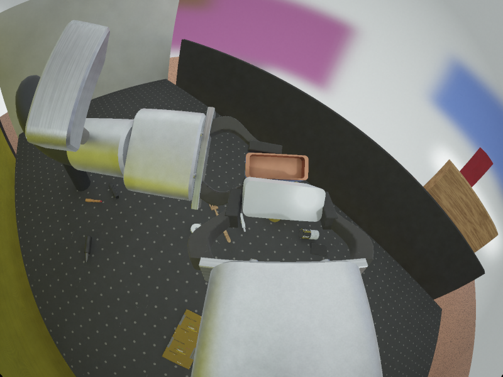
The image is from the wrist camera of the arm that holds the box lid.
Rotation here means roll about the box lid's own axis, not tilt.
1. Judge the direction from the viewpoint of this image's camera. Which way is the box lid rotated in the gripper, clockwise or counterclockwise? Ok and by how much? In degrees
5 degrees clockwise
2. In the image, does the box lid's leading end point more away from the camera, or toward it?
Away
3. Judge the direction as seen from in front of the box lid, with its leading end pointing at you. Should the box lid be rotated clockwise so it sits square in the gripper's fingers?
Yes
